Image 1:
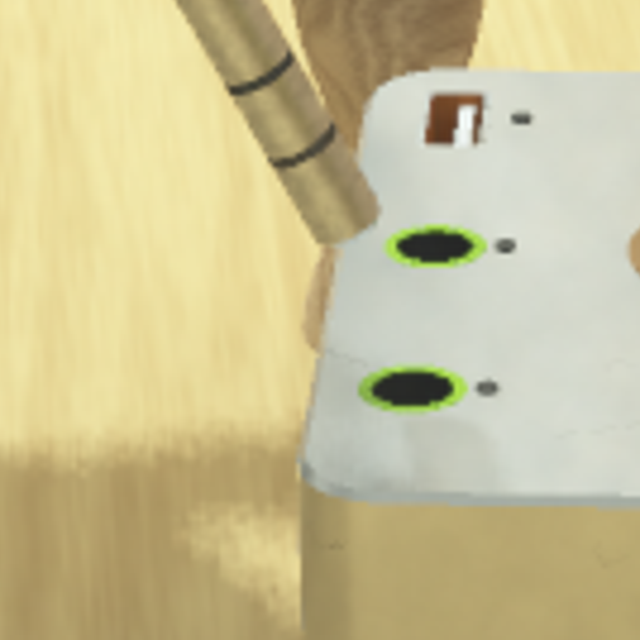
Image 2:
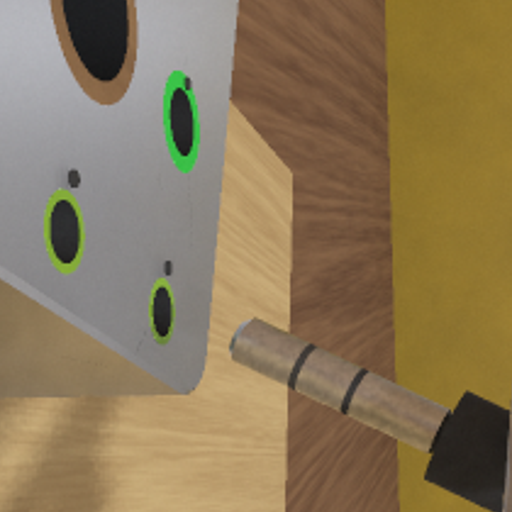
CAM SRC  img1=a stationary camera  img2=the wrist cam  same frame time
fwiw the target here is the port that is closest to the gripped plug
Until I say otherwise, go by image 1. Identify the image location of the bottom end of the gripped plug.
[353, 232]

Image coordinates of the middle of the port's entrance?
[412, 388]

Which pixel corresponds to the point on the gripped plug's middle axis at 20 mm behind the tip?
[241, 37]

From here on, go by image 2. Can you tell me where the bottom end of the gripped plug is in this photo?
[239, 336]

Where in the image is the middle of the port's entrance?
[162, 311]

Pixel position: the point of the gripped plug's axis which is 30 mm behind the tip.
[446, 434]

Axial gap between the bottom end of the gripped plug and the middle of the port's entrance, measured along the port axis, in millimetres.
12.2 mm

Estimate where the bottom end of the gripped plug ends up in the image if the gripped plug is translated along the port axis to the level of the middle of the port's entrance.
[144, 337]

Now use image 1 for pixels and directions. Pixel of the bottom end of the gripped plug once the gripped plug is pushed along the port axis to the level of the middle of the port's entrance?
[356, 363]

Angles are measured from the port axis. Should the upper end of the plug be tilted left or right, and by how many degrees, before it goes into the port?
Right, 26 degrees

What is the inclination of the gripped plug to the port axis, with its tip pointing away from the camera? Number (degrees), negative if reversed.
2

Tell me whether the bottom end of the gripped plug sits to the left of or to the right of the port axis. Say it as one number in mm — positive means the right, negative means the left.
-4.7

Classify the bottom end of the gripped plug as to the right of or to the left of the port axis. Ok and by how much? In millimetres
left, 4.7 mm

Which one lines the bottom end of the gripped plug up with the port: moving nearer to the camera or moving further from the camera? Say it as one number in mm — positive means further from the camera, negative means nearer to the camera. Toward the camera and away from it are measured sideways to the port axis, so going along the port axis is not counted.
-5.2
